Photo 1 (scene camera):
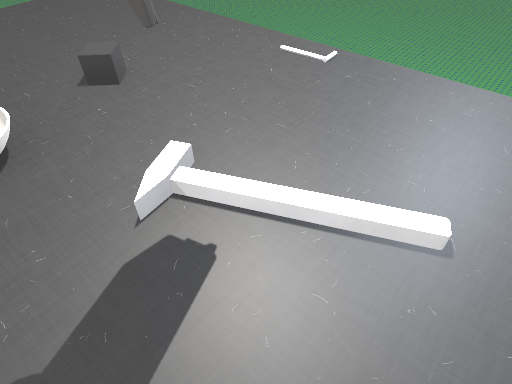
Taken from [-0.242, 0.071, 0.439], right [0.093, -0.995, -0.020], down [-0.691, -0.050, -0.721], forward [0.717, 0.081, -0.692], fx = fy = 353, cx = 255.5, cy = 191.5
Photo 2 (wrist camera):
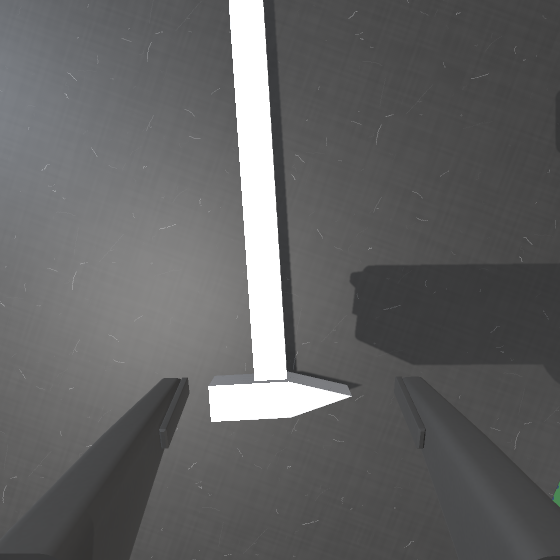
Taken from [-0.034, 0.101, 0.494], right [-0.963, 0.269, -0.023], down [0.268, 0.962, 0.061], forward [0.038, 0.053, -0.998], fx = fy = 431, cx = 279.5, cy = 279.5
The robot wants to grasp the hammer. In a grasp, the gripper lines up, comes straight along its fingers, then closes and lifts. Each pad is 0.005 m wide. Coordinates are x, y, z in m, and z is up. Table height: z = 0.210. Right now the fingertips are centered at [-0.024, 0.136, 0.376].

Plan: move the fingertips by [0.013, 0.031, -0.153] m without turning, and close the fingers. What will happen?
It's held firmly, and lifts cleanly.
